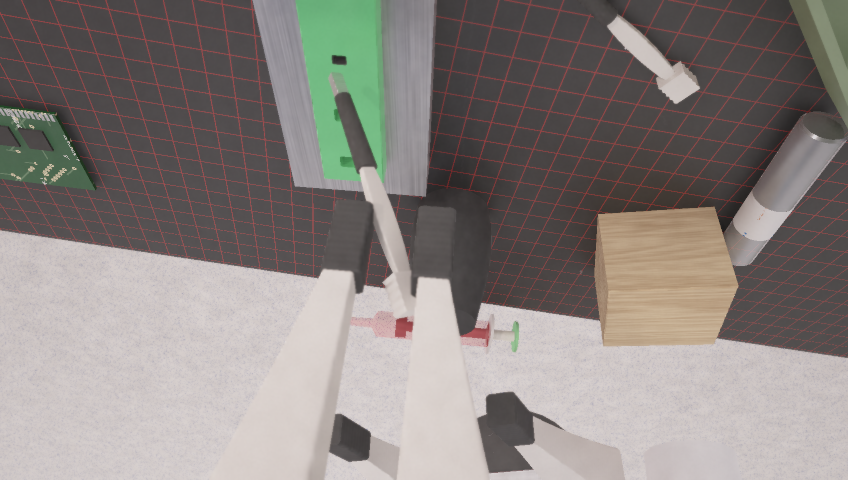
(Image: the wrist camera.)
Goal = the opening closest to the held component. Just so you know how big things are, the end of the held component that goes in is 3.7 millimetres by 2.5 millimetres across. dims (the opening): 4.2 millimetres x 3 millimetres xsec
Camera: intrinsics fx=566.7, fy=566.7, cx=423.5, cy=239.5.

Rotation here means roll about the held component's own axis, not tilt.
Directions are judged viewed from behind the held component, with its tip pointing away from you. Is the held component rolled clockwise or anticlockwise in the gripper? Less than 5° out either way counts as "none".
Clockwise
